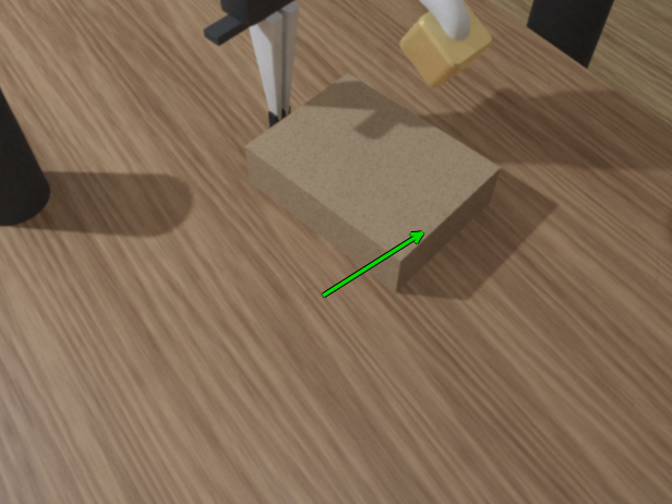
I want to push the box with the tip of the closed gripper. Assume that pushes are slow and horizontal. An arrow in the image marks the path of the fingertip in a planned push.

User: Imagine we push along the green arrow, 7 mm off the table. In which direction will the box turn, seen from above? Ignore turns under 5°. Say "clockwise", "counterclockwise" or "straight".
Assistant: counterclockwise
